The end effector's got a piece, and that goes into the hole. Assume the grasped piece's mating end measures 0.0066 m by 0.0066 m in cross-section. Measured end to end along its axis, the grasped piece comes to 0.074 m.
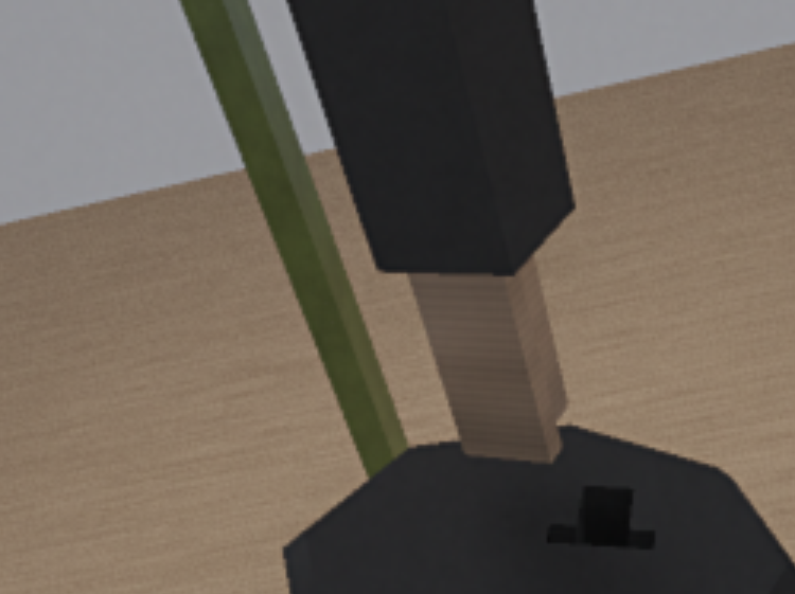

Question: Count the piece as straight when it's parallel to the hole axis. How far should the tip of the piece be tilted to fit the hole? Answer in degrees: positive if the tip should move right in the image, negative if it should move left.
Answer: -12°
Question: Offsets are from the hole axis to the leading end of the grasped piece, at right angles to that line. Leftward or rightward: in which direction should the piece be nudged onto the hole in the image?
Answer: Rightward
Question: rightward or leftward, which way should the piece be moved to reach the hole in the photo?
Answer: rightward
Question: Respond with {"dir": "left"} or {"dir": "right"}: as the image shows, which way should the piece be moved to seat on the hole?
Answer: {"dir": "right"}
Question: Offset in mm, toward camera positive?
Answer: -5 mm
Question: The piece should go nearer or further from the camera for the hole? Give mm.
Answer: Nearer, 5 mm.
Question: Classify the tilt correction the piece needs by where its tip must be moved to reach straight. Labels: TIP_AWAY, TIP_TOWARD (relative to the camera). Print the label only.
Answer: TIP_TOWARD
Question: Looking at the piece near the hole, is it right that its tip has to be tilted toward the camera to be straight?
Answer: Yes
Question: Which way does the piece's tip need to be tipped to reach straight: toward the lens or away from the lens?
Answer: Toward the lens, by 2°.
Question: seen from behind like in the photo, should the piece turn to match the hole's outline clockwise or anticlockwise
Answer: anticlockwise
